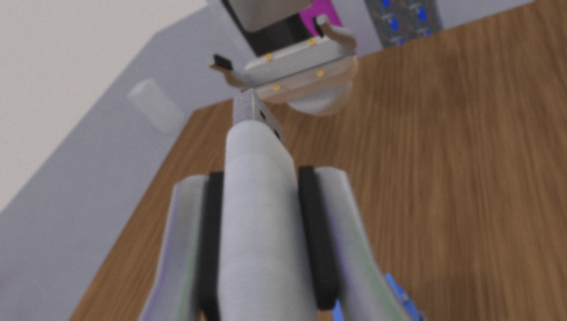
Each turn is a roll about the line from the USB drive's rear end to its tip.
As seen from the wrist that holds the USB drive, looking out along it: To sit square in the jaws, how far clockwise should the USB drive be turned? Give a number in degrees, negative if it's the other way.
29
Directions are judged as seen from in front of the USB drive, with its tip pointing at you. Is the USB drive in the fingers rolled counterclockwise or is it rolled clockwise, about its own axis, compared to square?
clockwise
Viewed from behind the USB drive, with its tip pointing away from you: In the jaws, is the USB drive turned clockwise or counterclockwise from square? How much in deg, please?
29° counterclockwise
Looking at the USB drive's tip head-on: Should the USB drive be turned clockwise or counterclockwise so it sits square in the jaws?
counterclockwise
